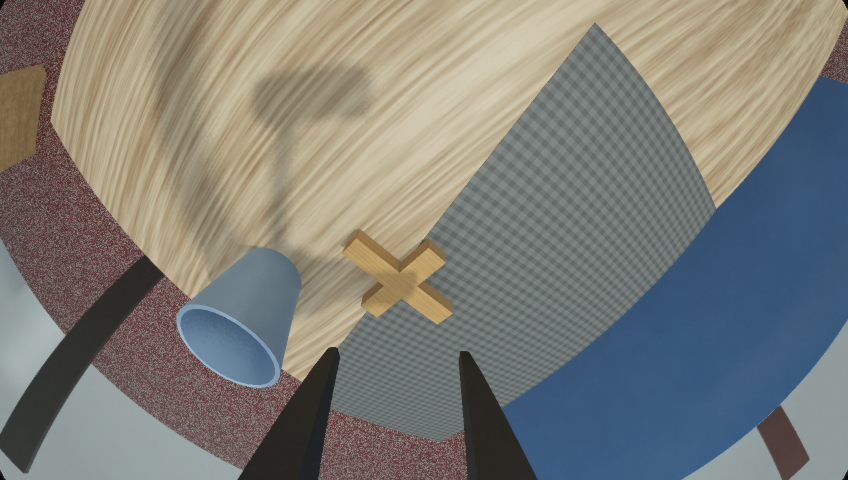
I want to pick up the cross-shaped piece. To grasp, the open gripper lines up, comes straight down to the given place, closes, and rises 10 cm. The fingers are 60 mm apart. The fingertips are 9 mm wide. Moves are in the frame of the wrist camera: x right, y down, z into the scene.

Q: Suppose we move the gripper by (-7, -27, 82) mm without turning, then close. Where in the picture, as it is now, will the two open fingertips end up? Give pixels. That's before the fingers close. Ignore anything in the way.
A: (358, 278) and (438, 280)

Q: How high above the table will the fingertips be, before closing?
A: 7 mm

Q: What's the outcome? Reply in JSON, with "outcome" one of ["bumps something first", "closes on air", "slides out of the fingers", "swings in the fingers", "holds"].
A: {"outcome": "holds"}

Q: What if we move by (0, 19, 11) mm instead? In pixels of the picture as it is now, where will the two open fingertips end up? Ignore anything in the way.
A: (346, 375) and (456, 379)

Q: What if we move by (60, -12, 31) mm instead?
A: (453, 316) and (549, 313)

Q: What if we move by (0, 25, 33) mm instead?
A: (355, 369) and (452, 372)

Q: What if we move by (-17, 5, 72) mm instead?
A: (344, 322) and (425, 325)

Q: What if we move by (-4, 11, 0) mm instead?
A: (332, 371) and (449, 375)

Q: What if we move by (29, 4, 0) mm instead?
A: (396, 361) and (515, 359)

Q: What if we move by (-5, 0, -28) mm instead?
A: (310, 373) and (454, 380)

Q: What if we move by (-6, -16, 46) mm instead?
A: (348, 302) and (442, 305)
